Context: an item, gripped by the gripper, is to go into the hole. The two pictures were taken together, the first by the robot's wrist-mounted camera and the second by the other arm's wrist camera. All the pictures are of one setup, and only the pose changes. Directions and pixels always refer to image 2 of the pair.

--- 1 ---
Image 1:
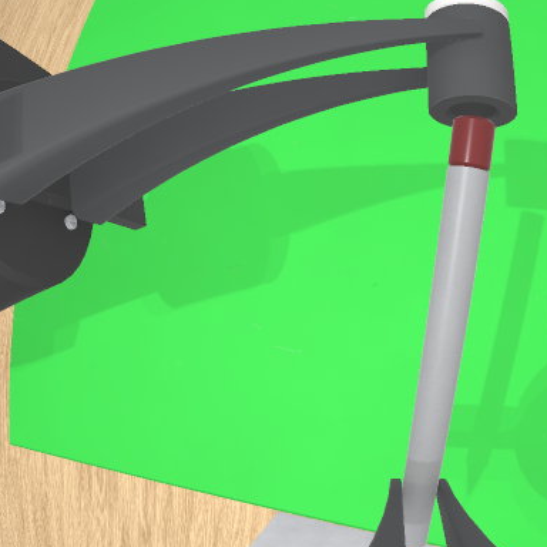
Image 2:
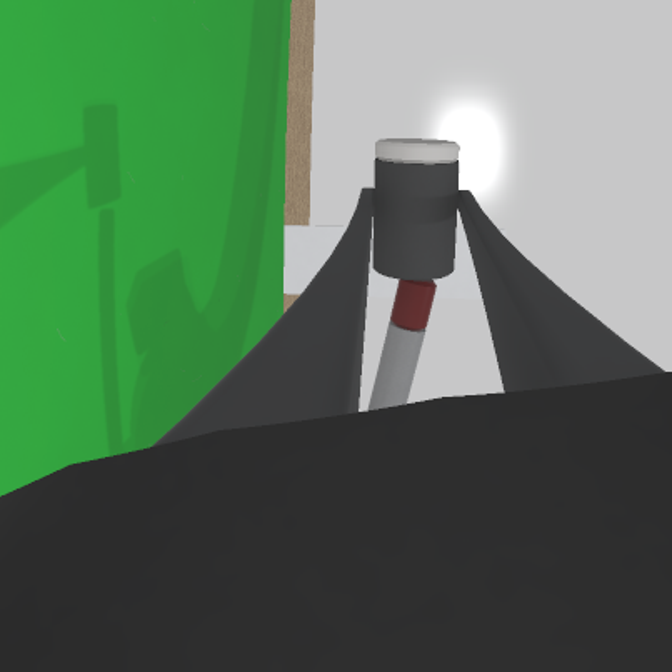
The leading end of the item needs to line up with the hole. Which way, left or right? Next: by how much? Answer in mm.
left, 2 mm
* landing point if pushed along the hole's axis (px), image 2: (419, 268)
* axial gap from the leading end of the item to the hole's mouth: 3 mm

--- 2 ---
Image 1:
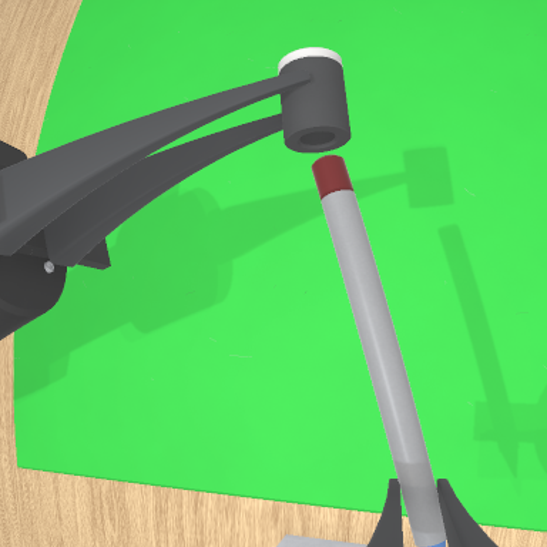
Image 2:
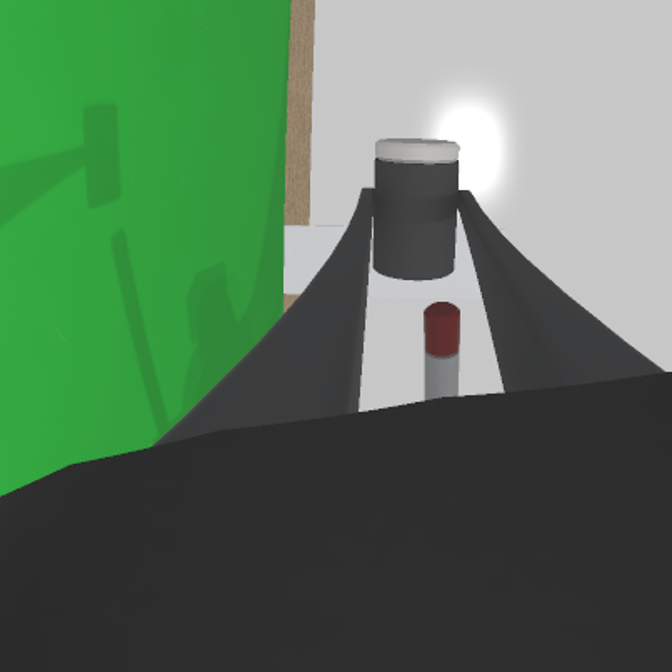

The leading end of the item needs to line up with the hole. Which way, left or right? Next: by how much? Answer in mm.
left, 8 mm
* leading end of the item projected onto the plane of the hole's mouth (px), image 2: (444, 266)
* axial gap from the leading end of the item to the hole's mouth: 12 mm
